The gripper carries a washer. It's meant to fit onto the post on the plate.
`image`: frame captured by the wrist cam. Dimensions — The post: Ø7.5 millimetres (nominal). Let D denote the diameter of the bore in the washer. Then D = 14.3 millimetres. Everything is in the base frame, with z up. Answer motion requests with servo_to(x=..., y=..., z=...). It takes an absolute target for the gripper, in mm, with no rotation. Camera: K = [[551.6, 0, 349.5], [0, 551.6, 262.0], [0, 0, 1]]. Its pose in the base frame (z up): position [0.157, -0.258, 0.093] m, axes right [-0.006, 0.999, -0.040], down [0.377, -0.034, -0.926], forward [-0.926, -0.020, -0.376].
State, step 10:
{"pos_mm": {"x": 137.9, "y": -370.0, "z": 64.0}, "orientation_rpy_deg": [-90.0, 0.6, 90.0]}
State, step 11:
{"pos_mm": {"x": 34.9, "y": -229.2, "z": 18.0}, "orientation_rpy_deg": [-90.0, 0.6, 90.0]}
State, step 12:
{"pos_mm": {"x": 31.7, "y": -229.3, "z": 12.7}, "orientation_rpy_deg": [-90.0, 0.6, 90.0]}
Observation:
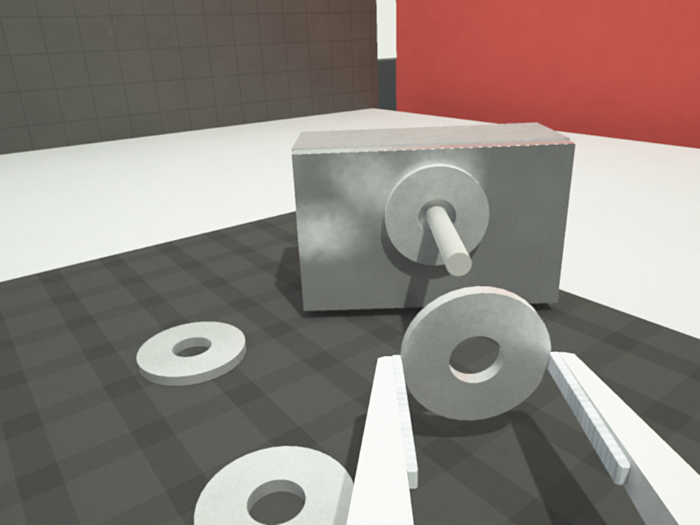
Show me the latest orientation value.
[-90.0, 0.6, 90.0]
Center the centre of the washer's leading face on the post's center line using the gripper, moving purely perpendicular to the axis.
servo_to(x=31.7, y=-229.2, z=27.8)
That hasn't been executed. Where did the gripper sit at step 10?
{"x": 137.9, "y": -370.0, "z": 64.0}
